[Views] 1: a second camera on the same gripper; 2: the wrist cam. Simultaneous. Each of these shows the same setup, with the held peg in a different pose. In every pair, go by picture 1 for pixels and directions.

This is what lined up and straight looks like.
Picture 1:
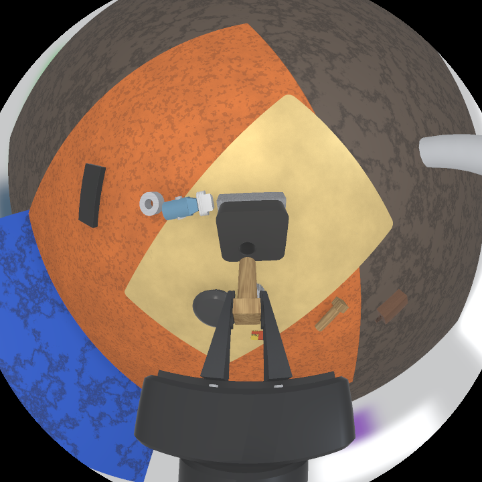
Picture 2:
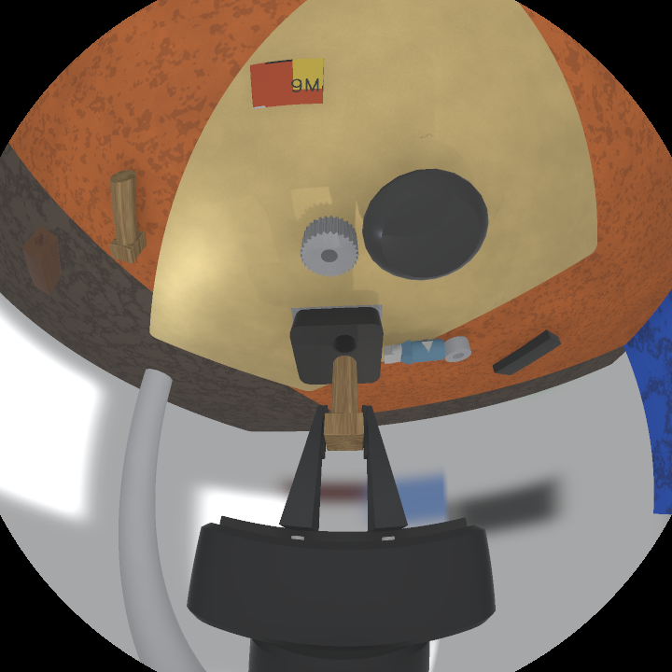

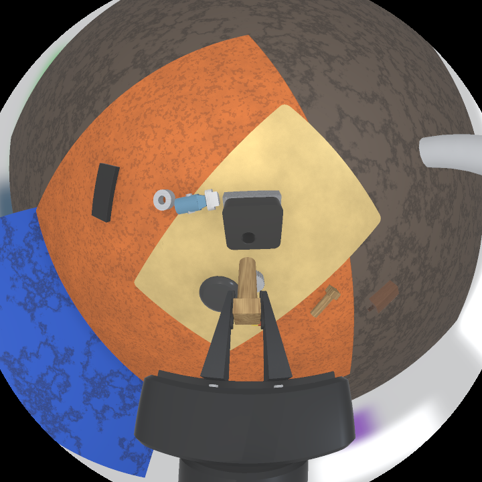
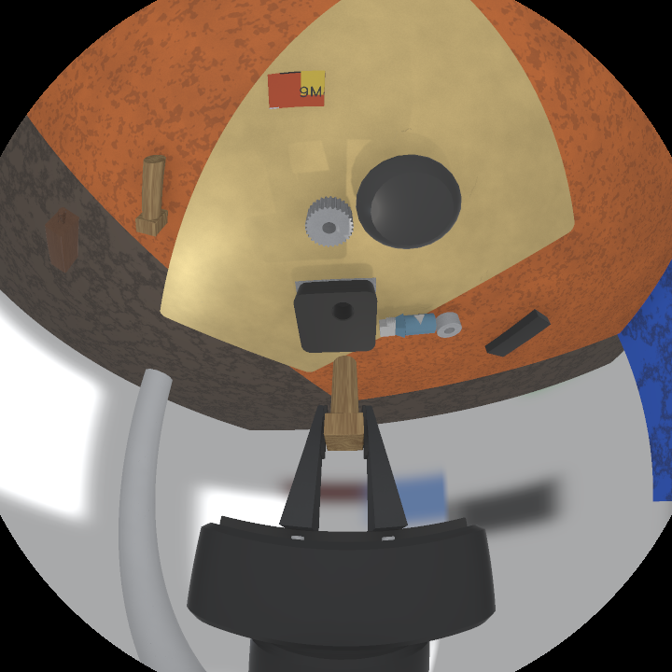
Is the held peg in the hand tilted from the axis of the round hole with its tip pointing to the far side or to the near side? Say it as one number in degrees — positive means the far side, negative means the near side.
0.0
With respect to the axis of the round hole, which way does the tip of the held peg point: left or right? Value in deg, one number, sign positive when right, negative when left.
0.0
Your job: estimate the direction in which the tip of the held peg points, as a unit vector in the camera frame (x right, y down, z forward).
[0.03, -0.60, 0.80]

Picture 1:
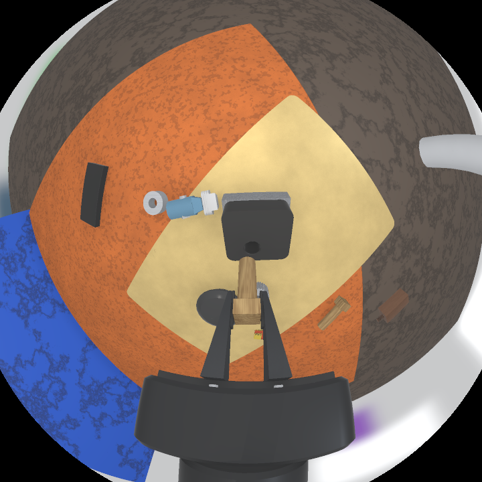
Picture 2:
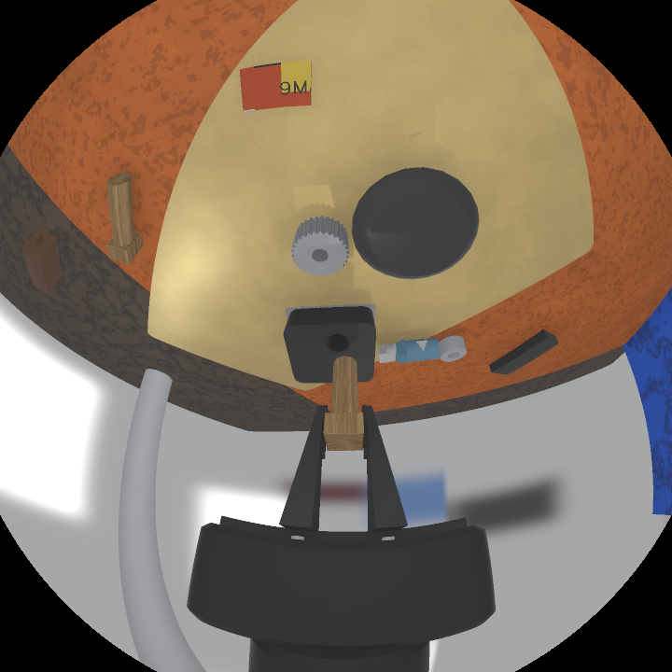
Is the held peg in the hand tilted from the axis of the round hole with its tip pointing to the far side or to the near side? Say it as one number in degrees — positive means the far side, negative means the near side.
-0.9
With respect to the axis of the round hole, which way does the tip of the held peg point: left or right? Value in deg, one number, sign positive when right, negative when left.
-0.2
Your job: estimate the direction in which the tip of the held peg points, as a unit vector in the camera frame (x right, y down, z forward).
[0.02, -0.61, 0.79]

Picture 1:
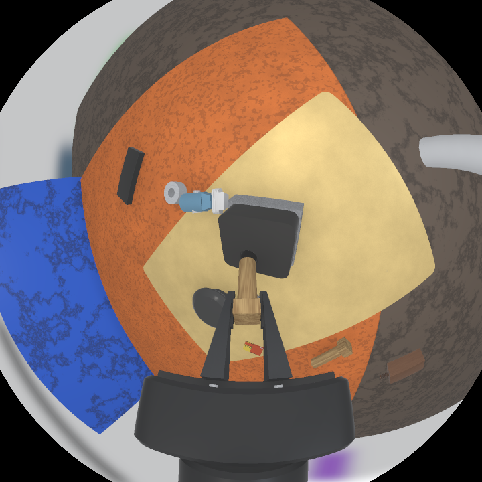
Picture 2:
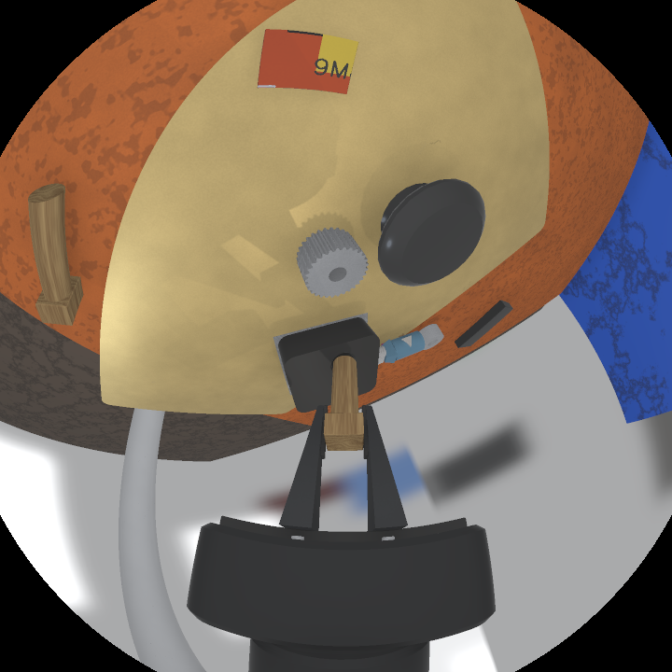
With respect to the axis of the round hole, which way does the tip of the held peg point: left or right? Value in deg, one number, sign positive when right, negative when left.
-20.4
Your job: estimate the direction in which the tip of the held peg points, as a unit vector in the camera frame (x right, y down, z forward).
[0.03, -0.60, 0.80]
